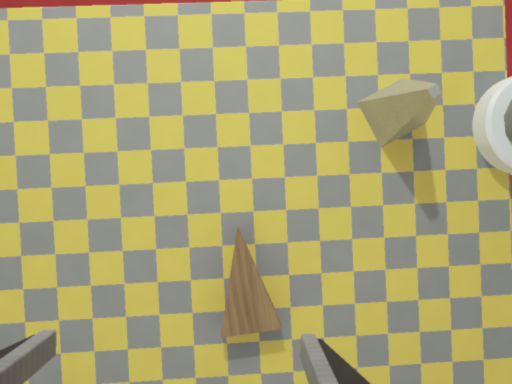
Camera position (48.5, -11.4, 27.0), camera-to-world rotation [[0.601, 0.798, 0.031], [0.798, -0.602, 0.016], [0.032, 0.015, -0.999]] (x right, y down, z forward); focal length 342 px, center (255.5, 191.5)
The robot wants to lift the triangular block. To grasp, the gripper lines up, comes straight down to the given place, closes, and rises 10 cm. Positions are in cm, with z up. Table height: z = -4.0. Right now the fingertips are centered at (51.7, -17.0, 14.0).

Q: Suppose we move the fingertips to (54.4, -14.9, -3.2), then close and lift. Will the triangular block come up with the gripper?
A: Yes.
